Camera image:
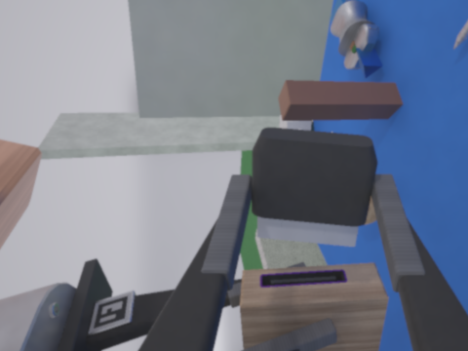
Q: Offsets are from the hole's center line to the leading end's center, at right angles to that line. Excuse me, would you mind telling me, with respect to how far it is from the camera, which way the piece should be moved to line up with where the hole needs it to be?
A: Farther from the camera
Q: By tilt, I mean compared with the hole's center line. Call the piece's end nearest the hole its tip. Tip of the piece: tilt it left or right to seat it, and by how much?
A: Right by 3°
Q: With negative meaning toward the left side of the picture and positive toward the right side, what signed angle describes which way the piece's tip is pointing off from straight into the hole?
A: -3°
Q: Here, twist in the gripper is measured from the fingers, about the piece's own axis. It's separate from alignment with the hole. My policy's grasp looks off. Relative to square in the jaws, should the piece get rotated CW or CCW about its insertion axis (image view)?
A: CCW
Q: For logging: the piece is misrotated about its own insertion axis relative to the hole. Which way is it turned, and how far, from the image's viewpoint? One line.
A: clockwise 9 degrees
